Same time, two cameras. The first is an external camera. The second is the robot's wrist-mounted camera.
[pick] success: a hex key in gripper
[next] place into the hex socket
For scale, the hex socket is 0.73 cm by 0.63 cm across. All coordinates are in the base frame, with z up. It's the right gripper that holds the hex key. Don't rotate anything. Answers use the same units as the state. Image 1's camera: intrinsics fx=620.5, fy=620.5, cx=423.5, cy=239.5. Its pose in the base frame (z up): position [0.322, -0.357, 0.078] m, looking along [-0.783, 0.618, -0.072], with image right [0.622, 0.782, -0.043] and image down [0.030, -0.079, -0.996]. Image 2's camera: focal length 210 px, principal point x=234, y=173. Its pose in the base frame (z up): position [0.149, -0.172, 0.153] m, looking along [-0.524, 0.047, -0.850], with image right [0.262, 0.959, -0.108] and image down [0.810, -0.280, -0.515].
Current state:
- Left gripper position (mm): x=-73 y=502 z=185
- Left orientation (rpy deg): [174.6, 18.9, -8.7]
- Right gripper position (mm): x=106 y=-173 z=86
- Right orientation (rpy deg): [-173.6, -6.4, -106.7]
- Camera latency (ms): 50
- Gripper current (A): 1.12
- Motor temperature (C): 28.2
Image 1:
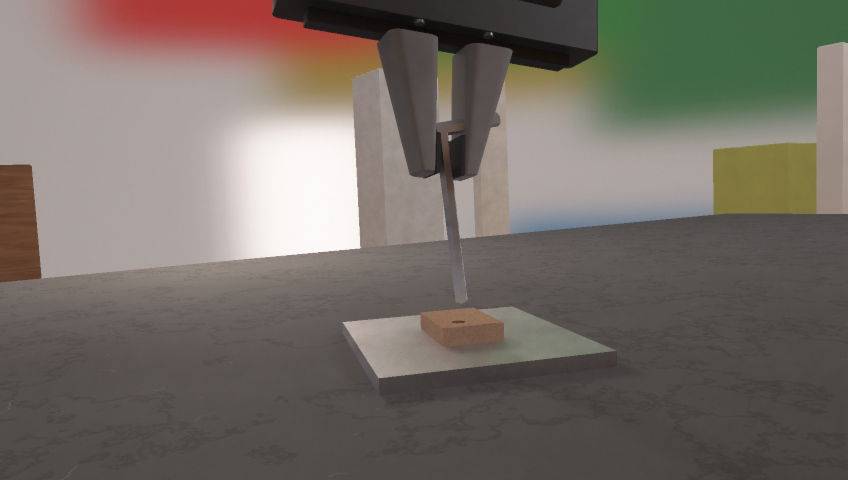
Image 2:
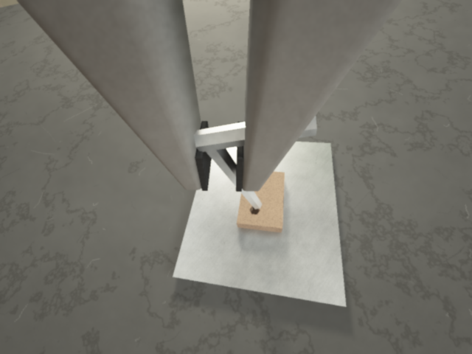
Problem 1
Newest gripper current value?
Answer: 1.12 A
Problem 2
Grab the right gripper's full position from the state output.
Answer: x=106 y=-173 z=86
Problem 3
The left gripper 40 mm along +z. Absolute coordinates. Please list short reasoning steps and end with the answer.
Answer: Now at x=-73 y=502 z=185
Move by x=0 y=0 z=40
x: -73 + 0 = -73
y: 502 + 0 = 502
z: 185 + 40 = 225
Answer: x=-73 y=502 z=225
